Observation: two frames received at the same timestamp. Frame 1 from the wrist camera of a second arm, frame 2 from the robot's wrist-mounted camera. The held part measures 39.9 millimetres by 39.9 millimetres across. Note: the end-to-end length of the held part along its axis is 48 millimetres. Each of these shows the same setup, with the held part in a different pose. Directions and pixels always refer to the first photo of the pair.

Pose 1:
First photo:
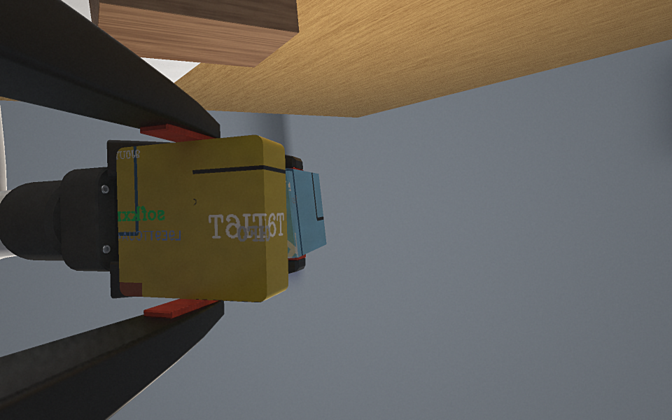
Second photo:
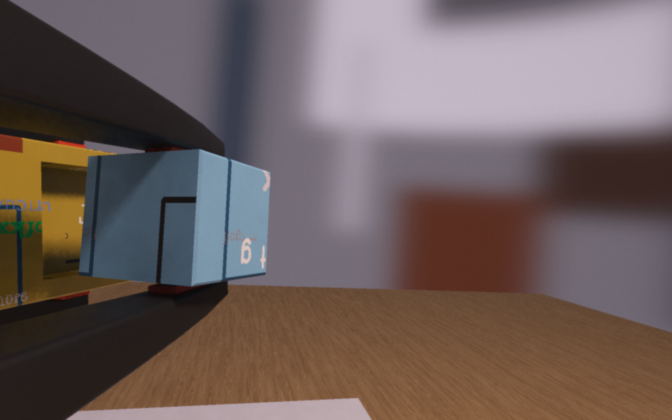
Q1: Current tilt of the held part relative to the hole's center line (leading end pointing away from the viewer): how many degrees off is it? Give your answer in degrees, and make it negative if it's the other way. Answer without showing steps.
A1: -3

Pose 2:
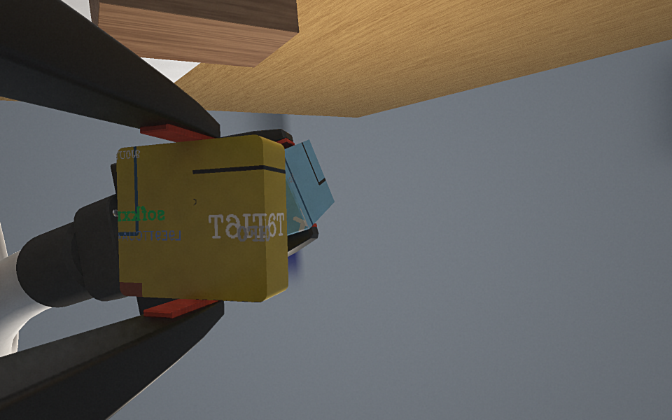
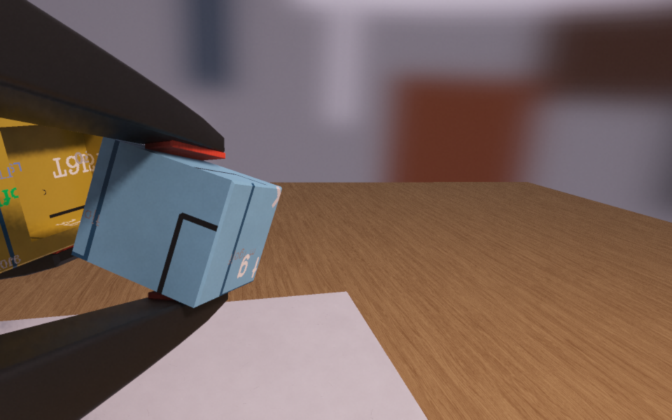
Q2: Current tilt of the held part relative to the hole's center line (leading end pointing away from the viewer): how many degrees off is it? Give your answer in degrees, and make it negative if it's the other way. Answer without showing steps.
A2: -1

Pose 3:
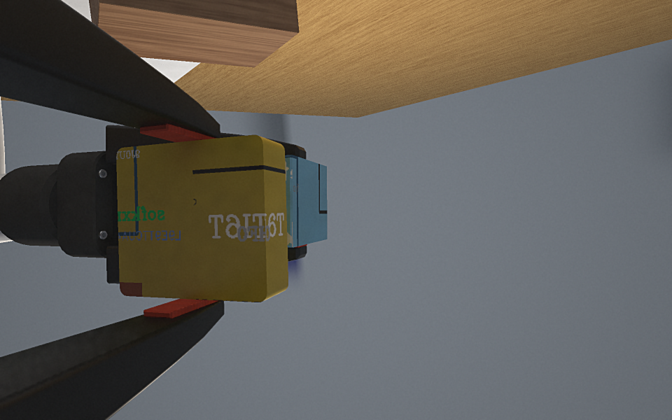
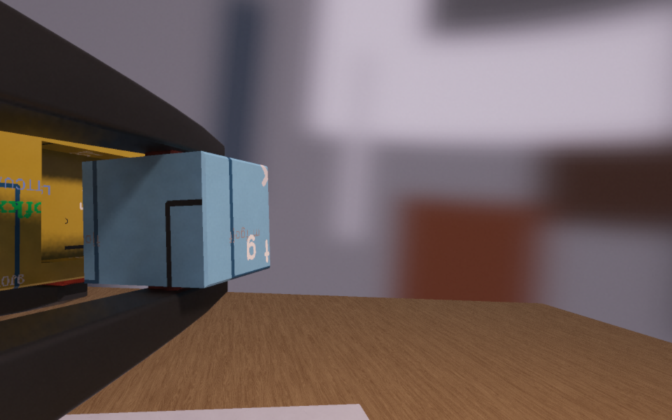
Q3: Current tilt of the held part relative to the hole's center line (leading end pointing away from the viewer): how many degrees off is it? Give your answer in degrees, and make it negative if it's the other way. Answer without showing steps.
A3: 0

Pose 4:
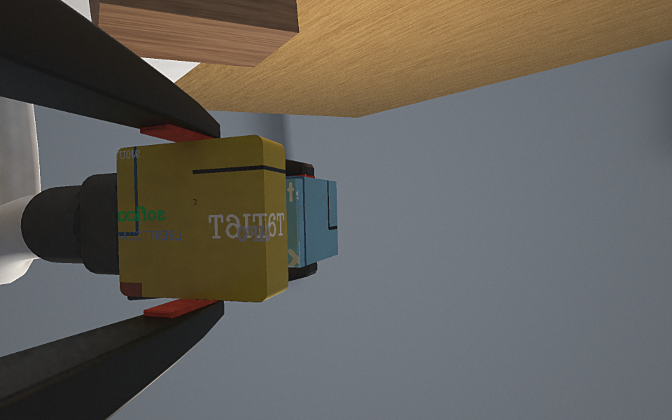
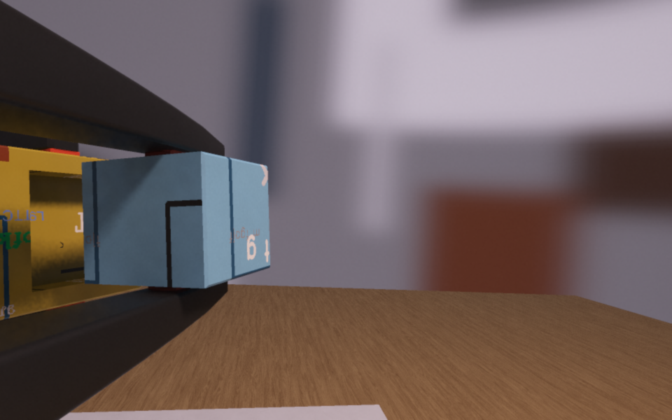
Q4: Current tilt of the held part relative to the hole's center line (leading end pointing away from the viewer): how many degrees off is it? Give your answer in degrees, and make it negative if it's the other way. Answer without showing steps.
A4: 4

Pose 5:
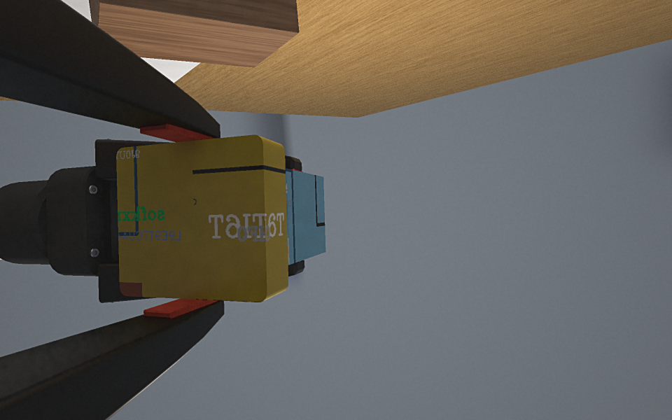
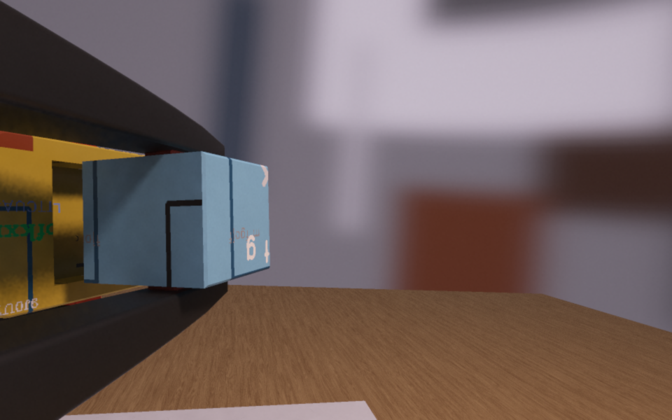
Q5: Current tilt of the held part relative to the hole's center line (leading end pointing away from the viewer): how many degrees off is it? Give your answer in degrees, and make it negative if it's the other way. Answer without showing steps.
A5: 0
